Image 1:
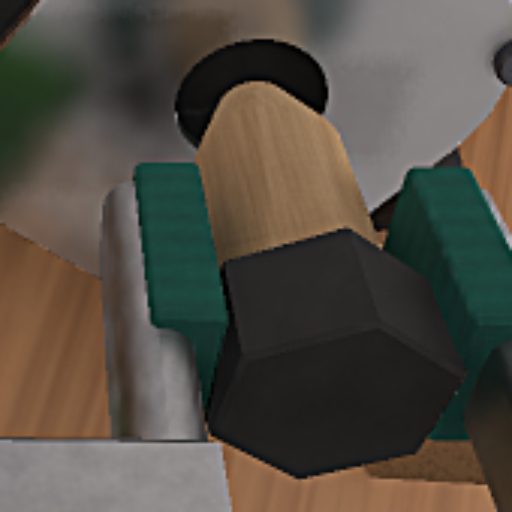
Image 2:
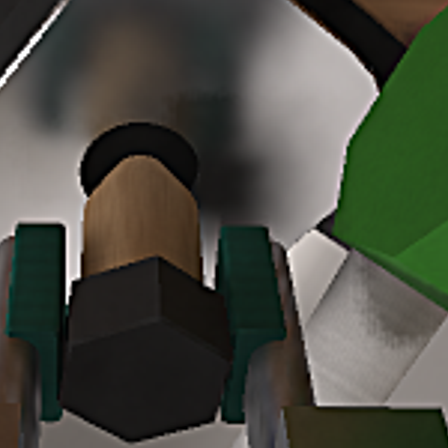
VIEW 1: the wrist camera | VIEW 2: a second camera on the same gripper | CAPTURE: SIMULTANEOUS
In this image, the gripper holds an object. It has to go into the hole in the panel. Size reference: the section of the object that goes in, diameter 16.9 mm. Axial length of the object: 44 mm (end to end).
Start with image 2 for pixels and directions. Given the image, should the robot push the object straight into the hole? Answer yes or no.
Yes. It's lined up and straight, so slide it straight in.
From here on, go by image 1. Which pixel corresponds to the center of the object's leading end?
(252, 110)
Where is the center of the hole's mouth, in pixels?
(250, 103)
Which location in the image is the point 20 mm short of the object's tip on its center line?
(284, 224)
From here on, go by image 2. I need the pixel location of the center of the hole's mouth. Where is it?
(139, 173)
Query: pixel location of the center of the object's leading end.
(140, 178)
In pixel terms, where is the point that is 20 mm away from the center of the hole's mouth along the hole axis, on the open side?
(141, 256)
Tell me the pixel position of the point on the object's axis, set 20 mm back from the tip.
(141, 262)
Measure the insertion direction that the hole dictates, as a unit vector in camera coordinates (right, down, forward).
[-0.01, -0.68, 0.73]
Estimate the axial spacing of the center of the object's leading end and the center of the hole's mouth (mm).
1.4 mm
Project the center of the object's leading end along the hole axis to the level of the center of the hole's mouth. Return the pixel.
(139, 173)
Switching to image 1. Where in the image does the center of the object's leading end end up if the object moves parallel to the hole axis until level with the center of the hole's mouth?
(250, 103)
